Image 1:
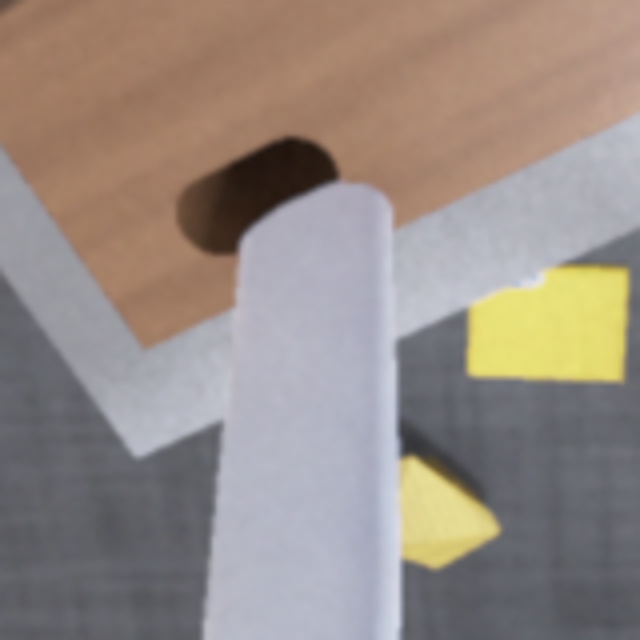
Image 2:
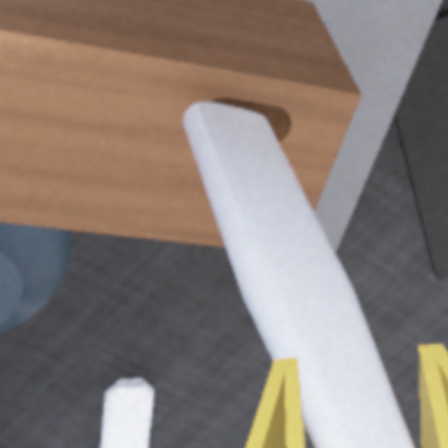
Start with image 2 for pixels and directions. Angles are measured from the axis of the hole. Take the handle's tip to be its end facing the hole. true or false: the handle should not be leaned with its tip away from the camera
true
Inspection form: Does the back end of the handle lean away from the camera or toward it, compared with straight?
The back end leans 7° toward the camera.
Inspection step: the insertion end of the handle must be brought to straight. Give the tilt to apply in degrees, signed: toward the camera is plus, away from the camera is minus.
7°
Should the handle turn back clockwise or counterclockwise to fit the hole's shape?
counterclockwise
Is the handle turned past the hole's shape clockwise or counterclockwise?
clockwise
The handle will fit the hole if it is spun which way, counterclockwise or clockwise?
counterclockwise
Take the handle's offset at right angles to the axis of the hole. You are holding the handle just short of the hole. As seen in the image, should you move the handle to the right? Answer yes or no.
Yes
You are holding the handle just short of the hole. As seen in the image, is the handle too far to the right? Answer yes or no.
No
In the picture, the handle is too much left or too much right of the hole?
Too much left
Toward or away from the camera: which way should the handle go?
Away from the camera
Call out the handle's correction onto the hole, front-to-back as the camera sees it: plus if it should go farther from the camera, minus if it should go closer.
+5.4 mm
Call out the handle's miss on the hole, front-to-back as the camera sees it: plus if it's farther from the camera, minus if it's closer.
-5.4 mm
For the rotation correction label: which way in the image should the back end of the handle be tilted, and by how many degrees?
Left, 3°
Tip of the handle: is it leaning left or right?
Left.
